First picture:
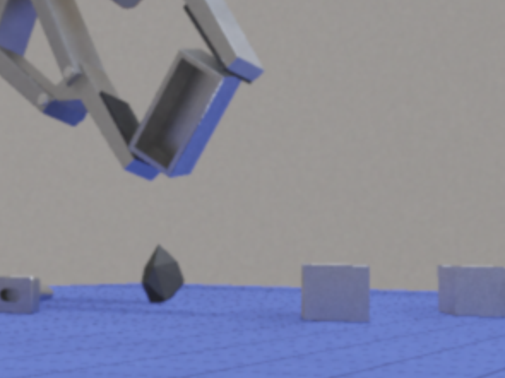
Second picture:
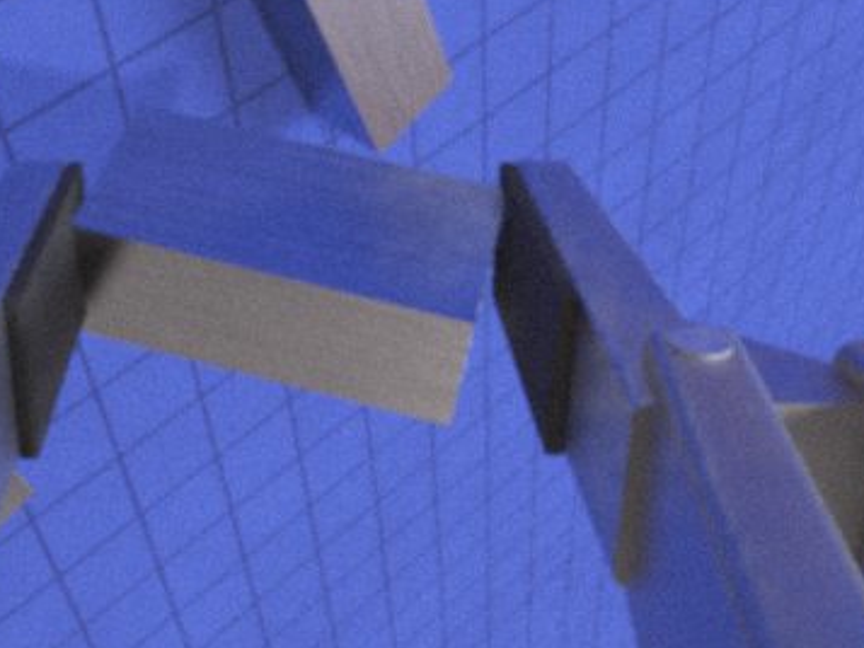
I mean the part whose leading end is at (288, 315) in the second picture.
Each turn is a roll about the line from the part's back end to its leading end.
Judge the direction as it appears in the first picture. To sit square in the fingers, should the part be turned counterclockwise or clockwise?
Clockwise
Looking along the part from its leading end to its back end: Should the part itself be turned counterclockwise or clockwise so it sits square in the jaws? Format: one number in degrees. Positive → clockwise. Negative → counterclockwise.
16.2
